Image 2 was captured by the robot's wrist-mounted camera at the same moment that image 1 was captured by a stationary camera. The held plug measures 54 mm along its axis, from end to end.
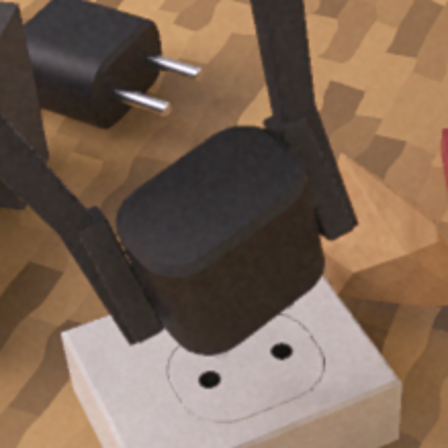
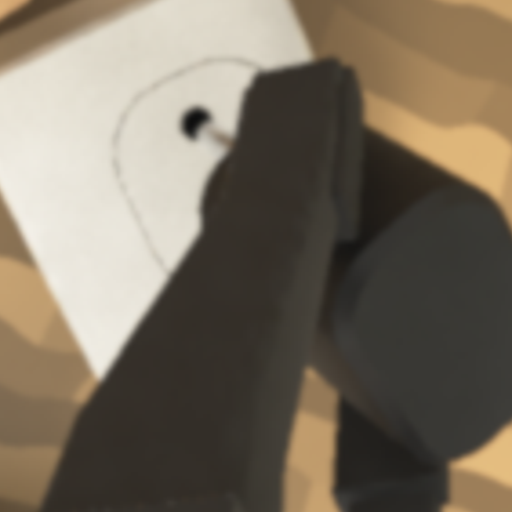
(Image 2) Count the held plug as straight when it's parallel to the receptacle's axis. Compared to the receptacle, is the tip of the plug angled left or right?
Left.
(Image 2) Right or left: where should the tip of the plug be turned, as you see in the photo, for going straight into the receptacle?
right
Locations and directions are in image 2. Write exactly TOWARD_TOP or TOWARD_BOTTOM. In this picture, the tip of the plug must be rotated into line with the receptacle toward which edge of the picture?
TOWARD_BOTTOM
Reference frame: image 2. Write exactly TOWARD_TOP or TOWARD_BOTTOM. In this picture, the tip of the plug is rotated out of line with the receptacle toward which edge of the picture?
TOWARD_TOP
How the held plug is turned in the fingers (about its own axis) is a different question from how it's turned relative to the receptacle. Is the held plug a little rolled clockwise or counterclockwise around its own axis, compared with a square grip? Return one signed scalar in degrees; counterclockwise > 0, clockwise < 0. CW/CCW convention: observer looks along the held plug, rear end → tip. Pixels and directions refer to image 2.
+11
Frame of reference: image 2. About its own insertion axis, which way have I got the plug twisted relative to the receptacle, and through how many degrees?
Counterclockwise, through 11 degrees.
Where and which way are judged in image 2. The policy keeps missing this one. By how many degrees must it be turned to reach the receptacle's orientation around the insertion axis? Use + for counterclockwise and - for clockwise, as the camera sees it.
-11°
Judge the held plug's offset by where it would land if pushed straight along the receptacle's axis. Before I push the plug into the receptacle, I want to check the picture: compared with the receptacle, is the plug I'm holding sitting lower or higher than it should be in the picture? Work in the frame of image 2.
higher
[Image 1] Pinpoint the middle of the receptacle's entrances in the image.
(246, 365)
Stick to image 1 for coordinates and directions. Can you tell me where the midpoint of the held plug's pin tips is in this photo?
(254, 327)
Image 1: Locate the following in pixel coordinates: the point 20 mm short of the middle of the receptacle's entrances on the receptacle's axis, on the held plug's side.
(242, 309)
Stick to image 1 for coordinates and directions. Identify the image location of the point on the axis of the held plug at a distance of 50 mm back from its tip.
(213, 205)
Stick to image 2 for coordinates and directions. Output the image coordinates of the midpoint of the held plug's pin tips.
(239, 180)
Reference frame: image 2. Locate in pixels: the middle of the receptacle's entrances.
(220, 176)
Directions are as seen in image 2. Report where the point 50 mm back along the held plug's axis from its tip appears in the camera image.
(442, 324)
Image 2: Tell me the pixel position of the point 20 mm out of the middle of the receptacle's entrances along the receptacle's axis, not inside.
(261, 209)
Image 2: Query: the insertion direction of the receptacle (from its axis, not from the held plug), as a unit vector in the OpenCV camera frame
[-0.42, -0.13, 0.90]
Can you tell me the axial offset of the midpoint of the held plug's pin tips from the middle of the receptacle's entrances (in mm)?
12 mm
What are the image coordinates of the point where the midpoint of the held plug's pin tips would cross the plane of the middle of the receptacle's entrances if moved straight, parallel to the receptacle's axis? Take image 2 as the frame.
(215, 161)
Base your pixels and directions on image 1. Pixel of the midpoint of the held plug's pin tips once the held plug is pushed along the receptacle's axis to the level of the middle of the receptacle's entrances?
(256, 362)
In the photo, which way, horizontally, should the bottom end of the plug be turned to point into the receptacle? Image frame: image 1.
Left
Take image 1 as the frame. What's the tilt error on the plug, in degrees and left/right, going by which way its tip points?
8° right
